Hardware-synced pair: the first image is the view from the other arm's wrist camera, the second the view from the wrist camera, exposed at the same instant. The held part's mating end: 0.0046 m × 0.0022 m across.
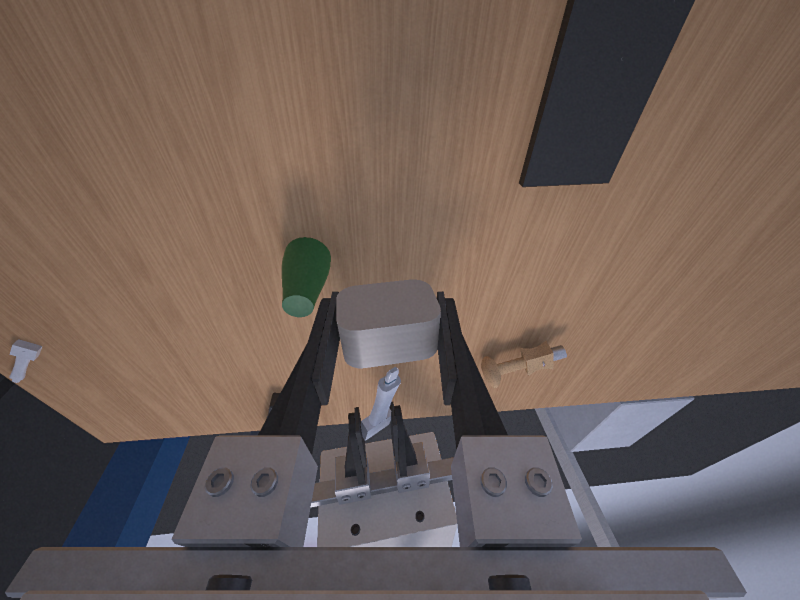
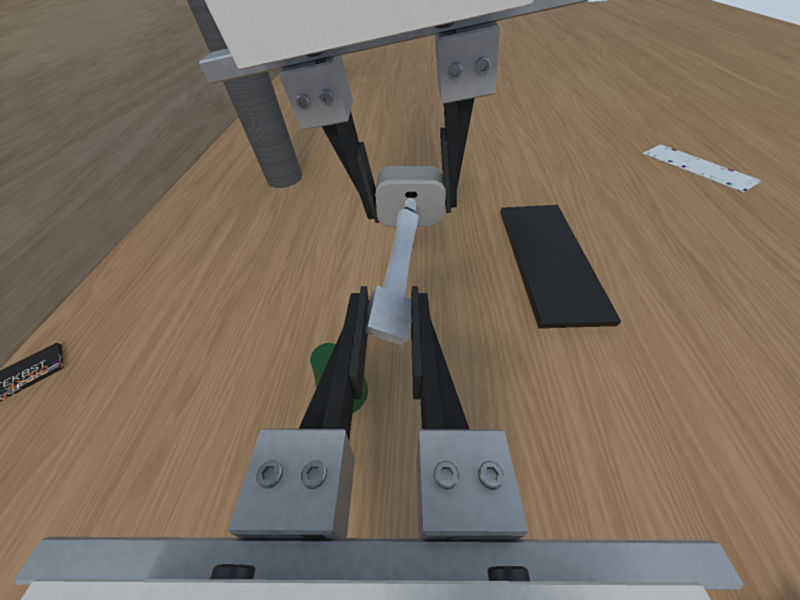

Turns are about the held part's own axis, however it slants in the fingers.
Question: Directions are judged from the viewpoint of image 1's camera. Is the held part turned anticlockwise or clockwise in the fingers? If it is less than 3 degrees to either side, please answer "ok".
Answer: anticlockwise

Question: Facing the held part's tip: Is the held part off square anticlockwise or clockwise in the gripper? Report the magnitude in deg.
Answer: 26 degrees anticlockwise

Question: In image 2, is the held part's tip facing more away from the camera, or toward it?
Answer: away
